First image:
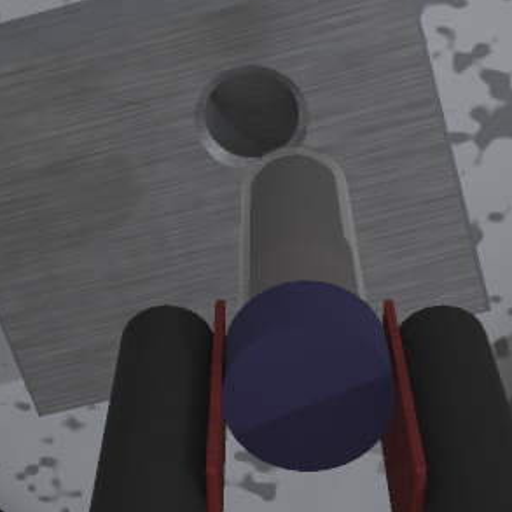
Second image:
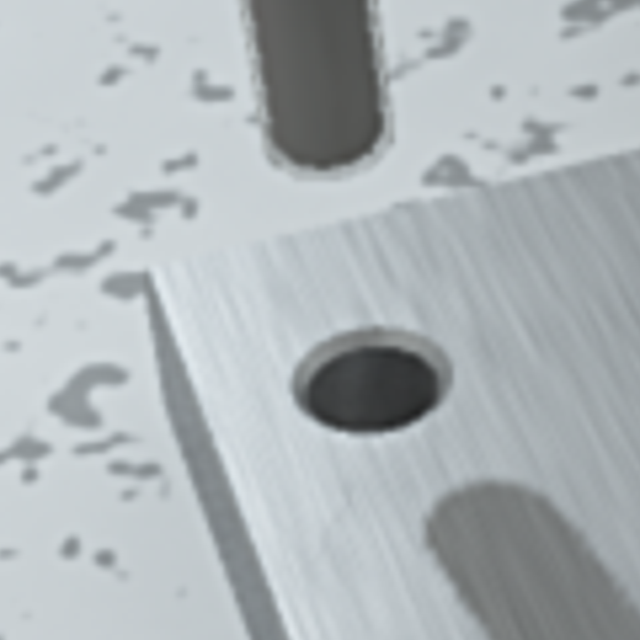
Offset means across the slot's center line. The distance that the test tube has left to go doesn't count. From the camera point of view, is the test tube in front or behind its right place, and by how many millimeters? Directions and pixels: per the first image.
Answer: In front, 1.6 mm

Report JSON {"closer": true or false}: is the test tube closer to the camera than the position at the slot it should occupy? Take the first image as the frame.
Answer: {"closer": true}

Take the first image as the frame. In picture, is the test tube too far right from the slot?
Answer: Yes

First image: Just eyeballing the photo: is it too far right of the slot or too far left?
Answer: It's too far right.

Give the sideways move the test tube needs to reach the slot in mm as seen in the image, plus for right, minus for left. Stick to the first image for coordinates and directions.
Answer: -5.3 mm
